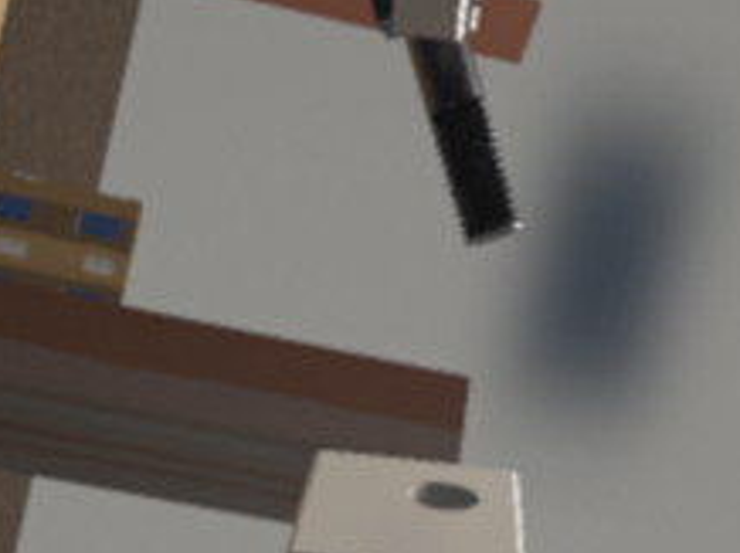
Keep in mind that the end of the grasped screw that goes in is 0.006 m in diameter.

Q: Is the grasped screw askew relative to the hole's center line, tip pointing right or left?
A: right
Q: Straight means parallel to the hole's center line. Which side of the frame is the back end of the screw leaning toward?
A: Left
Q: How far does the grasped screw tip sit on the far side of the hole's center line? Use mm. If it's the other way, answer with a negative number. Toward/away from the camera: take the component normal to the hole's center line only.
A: 3.7
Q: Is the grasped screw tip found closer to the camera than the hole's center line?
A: no
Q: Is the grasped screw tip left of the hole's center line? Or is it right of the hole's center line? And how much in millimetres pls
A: right, 1.7 mm
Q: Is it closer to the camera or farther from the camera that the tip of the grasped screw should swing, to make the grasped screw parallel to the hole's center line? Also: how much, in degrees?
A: farther, 20°
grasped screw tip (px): (493, 236)
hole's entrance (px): (443, 496)
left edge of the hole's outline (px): (407, 491)
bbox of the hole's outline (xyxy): [407, 482, 479, 510]
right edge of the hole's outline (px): (479, 500)
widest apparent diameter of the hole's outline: 72 px
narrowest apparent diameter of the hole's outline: 28 px
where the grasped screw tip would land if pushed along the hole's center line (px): (461, 484)
